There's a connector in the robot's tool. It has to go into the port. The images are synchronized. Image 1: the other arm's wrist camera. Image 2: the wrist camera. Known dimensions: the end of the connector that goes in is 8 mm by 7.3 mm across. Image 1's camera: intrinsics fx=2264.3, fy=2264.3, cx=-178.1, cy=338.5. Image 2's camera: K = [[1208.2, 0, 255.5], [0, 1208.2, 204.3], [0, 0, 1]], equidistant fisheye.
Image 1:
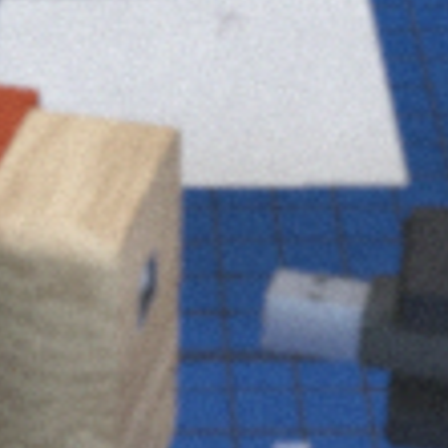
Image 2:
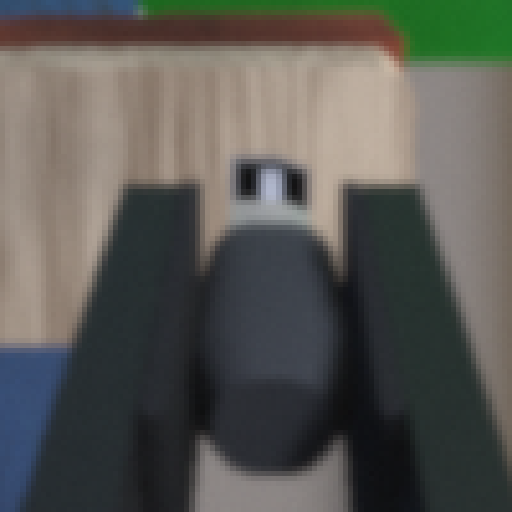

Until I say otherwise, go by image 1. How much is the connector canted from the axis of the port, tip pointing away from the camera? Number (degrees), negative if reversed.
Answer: 0
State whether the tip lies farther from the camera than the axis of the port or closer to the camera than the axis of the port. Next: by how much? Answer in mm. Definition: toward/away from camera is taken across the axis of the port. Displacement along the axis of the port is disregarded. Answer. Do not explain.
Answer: 0.0 mm
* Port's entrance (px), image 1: (147,286)
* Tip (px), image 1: (270,306)
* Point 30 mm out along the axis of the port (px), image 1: (384,323)
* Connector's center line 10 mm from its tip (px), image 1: (350,318)
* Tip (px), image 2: (270,238)
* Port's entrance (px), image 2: (270,198)
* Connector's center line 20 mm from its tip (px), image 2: (271,308)
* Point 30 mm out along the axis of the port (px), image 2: (271,285)
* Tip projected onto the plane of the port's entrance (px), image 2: (270,198)
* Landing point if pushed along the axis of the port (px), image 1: (147,287)
